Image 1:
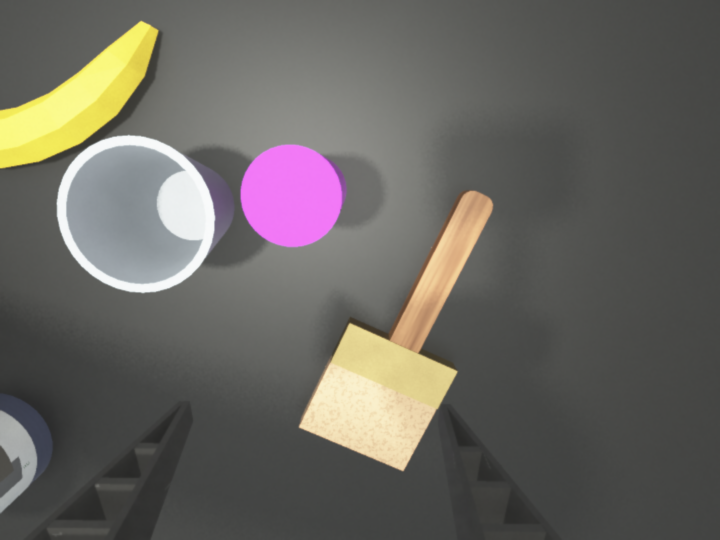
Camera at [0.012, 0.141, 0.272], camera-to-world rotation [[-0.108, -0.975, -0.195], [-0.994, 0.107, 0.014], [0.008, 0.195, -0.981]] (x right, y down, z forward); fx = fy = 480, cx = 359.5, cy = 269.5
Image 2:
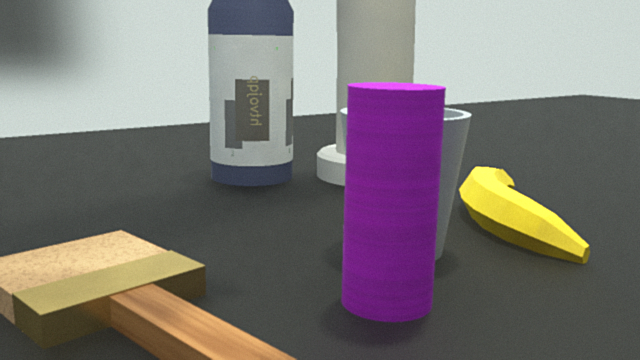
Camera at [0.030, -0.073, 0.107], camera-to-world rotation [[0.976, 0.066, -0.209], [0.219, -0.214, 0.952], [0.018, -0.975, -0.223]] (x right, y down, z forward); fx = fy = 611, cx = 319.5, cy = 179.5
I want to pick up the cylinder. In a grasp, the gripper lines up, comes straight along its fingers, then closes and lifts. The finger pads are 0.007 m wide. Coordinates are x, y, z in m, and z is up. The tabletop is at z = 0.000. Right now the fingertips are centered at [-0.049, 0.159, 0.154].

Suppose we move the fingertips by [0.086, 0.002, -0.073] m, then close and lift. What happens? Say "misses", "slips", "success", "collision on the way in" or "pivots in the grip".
misses

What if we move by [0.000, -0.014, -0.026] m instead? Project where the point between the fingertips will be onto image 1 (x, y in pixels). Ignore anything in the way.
[366, 367]

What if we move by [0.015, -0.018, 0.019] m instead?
[382, 383]

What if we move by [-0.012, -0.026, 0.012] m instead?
[423, 469]

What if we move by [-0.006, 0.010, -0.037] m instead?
[297, 380]

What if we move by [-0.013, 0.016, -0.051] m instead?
[288, 382]

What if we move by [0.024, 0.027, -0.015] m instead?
[218, 319]

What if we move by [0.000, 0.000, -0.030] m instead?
[323, 369]

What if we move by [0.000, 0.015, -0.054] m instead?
[288, 346]
